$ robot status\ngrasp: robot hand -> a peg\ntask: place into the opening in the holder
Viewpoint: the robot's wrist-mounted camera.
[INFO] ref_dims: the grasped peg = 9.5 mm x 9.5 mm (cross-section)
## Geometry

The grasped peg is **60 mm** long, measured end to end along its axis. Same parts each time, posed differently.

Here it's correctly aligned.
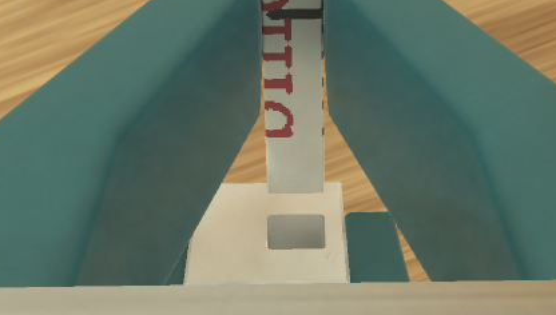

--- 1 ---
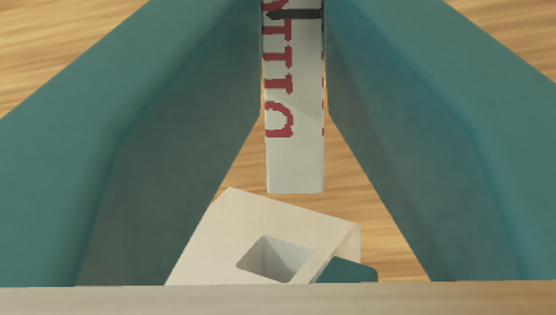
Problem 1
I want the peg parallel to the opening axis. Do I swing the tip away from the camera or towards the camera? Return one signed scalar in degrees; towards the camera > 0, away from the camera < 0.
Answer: 0.0
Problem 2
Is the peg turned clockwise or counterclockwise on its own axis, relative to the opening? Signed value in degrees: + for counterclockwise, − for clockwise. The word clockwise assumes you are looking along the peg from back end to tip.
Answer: +28.1
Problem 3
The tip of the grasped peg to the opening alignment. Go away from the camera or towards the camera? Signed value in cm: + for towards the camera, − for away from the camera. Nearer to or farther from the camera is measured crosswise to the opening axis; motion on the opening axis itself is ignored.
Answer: +0.62
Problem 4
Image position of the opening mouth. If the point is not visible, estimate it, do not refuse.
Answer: (274, 258)
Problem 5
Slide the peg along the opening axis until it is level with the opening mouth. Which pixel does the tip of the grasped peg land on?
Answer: (296, 235)
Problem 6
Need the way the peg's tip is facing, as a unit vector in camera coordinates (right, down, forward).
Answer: [0.02, 0.92, 0.39]
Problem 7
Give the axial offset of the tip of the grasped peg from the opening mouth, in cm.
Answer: 1.19

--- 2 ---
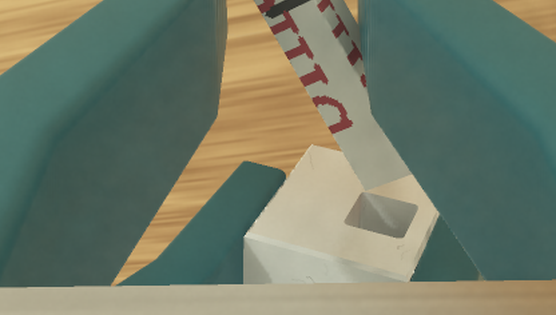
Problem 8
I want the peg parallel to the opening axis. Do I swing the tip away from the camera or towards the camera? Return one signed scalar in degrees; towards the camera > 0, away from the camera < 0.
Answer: -9.8
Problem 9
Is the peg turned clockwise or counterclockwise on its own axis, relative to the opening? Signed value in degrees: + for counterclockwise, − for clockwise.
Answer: +3.1
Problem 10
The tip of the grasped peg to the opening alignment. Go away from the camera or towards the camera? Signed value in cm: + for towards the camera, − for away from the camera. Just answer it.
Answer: +0.03
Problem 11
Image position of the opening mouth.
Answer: (381, 214)
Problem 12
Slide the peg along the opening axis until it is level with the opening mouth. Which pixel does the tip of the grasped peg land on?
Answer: (392, 214)
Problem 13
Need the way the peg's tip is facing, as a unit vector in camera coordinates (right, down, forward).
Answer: [0.50, 0.86, 0.14]
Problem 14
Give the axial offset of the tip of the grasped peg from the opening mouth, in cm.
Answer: 0.90

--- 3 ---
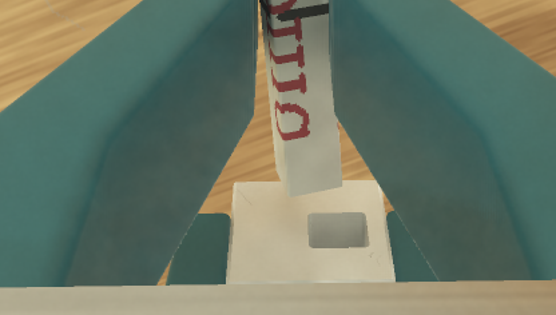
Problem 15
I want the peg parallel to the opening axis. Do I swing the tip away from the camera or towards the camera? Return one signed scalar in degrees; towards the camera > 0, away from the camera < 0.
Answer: -0.1
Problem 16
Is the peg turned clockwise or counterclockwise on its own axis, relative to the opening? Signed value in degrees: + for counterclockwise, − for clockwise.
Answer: +13.8
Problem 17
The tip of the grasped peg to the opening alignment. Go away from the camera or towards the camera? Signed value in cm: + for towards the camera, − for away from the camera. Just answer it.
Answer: +0.21
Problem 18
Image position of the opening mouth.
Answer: (337, 229)
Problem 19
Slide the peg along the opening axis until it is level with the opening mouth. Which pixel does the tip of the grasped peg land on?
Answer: (309, 222)
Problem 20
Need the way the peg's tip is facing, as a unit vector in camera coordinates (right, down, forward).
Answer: [0.09, 0.92, 0.38]
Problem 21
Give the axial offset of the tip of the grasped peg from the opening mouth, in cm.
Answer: 0.92

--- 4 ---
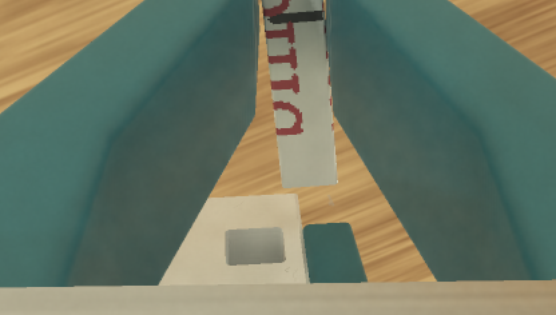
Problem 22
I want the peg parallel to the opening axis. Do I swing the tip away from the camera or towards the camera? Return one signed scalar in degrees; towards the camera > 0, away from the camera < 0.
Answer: +4.4
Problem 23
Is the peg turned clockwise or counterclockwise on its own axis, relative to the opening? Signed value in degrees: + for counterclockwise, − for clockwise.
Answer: -3.8
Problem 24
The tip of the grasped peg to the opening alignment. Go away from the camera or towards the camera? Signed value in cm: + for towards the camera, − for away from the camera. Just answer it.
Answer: +0.51
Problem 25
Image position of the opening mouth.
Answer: (254, 245)
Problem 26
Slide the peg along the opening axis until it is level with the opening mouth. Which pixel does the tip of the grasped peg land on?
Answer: (310, 226)
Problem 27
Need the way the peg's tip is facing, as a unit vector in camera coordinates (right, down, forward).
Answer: [0.09, 0.88, 0.46]
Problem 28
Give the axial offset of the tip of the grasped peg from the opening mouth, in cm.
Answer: 1.19

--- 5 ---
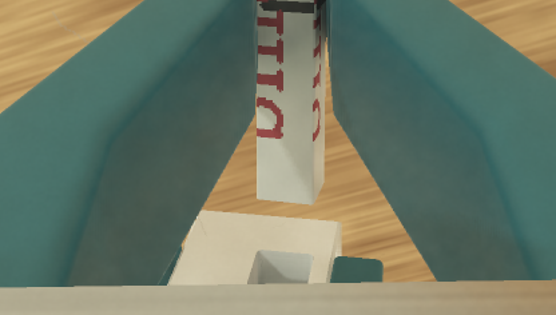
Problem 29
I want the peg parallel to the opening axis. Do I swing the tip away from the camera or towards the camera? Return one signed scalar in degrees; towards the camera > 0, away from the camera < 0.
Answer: -8.9
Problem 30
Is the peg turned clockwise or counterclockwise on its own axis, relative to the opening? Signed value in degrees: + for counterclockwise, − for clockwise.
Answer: -3.4
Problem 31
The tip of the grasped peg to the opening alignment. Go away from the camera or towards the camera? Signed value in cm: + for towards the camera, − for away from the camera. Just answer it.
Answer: -0.05
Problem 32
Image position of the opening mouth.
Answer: (280, 270)
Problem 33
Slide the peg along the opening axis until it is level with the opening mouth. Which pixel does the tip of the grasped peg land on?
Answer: (292, 271)
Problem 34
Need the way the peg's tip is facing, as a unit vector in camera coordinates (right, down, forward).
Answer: [0.00, 0.97, 0.25]
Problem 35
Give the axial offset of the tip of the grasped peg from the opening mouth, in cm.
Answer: 1.65

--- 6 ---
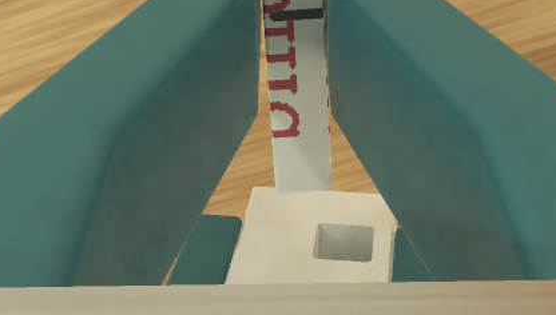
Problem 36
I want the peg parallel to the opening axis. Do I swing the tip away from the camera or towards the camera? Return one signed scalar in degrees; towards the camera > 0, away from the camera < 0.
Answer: +1.0
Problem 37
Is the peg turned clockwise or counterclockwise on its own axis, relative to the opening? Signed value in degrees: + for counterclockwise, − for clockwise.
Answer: +10.9
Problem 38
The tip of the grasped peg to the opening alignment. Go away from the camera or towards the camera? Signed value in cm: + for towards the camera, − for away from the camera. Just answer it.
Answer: +0.21
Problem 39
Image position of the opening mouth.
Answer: (343, 242)
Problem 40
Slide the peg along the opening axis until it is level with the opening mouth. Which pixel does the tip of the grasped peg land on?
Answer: (303, 234)
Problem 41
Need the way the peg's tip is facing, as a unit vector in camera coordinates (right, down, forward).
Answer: [0.06, 0.91, 0.41]
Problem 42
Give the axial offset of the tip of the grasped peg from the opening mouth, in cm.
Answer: 1.21

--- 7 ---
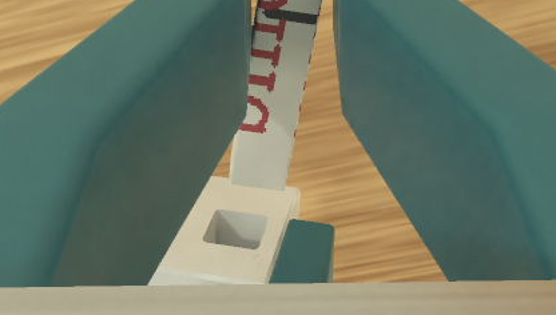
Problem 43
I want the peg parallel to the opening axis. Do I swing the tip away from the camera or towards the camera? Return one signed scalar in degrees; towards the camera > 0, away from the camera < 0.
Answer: +2.0
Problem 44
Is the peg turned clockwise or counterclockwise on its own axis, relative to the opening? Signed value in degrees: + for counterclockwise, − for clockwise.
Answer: +11.5
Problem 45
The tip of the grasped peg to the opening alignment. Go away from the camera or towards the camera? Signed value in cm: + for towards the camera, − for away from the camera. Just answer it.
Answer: -0.26
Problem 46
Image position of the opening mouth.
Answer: (236, 228)
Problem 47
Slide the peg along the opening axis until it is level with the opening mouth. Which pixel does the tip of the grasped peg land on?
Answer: (255, 237)
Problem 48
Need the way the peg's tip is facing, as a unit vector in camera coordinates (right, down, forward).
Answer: [-0.16, 0.89, 0.42]
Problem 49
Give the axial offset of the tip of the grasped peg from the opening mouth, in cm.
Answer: 1.38
